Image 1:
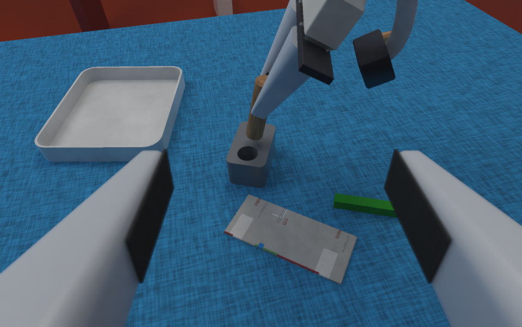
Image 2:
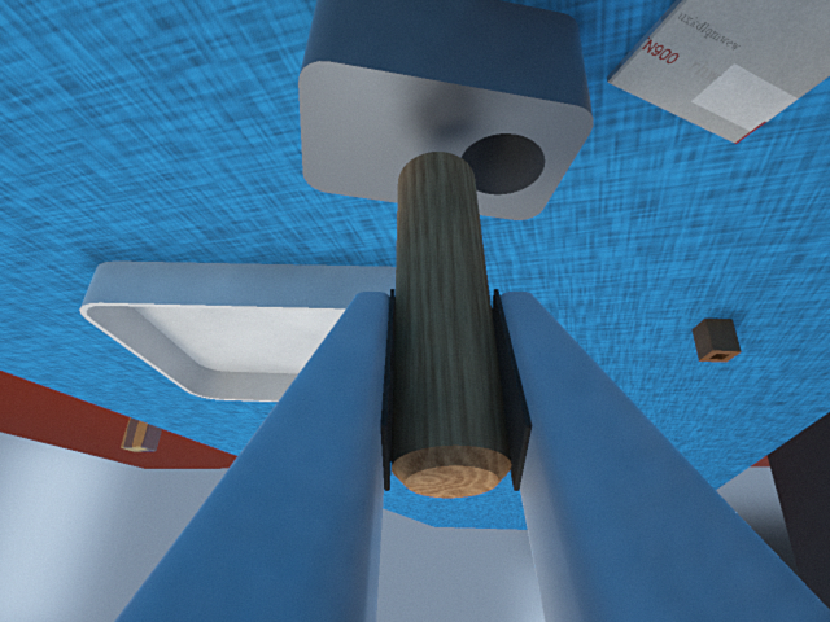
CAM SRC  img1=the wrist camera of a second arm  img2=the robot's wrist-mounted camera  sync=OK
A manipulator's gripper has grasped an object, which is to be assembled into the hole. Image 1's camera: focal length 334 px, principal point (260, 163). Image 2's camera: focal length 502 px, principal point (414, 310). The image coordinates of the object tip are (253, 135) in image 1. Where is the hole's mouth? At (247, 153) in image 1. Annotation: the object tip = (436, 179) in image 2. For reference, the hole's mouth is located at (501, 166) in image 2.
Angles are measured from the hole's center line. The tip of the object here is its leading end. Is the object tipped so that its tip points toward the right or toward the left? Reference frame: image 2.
Its tip points toward the left.

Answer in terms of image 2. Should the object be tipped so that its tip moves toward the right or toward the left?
Its tip should move toward the right.

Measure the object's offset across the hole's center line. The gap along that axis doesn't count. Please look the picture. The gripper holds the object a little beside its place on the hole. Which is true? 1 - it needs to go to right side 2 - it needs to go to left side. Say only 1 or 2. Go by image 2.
1

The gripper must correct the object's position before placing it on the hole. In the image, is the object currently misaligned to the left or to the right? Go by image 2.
To the left

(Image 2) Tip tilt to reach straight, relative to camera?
10.1° toward the camera.

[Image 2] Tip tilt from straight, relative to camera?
10.1° away from the camera.

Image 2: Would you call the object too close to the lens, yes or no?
Yes

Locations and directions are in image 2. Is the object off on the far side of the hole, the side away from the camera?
No
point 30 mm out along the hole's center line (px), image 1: (246, 130)
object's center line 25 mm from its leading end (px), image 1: (257, 117)
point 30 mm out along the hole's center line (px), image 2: (505, 270)
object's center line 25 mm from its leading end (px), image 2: (440, 259)
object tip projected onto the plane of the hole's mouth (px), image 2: (437, 146)
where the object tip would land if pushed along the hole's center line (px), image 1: (254, 142)

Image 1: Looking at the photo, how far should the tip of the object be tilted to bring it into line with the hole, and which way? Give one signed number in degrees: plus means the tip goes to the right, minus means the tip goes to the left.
10.0°

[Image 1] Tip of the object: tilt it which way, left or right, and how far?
10.0° to the right
